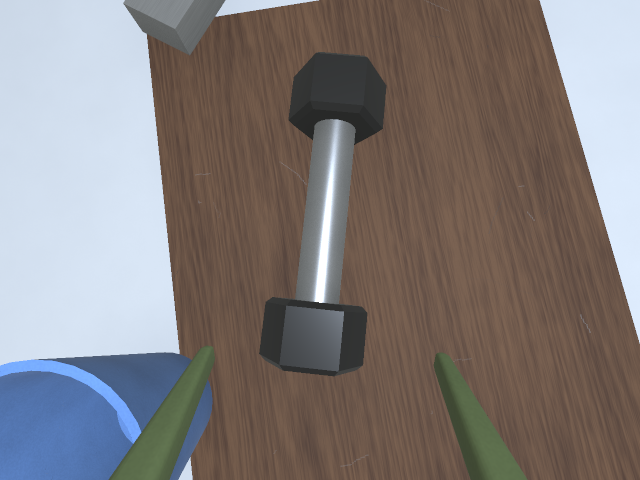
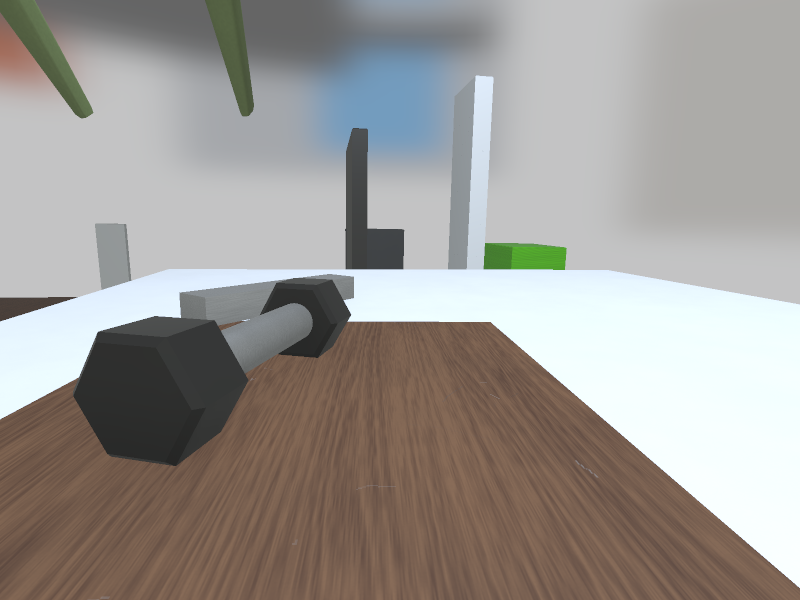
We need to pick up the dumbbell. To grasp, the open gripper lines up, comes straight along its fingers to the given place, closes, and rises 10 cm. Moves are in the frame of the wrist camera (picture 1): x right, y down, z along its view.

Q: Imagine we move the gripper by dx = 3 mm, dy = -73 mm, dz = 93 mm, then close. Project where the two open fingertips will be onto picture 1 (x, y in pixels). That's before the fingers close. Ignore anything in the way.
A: (271, 158) and (385, 160)

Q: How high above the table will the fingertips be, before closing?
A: 44 mm

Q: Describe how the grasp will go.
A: The fingers miss it, and close on air.
